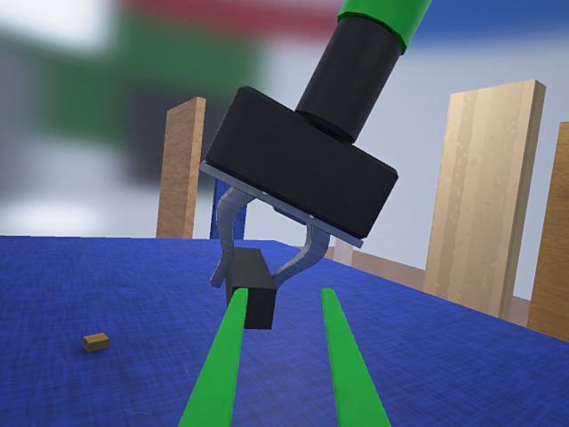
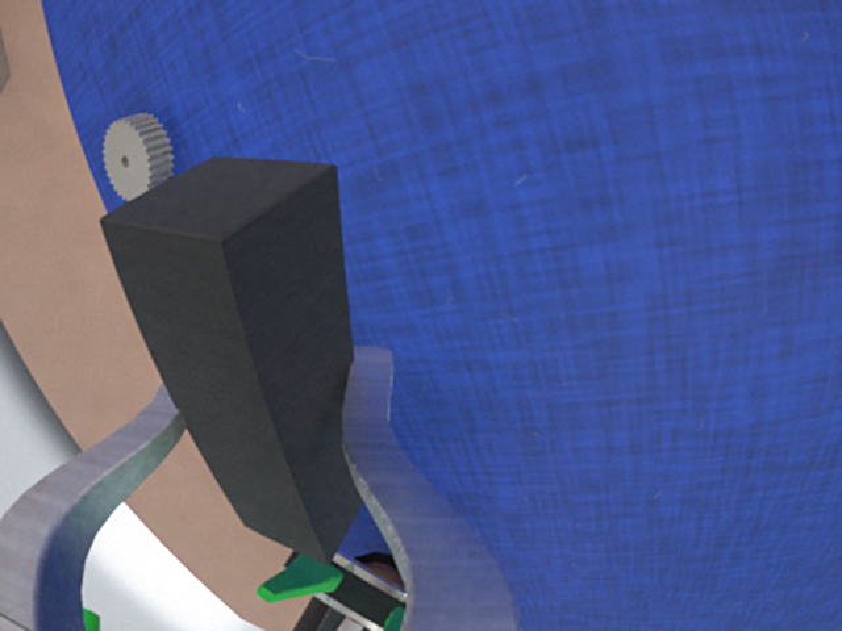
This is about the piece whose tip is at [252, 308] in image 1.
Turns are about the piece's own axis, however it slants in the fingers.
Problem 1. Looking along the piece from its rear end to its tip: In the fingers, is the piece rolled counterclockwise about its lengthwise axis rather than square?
No
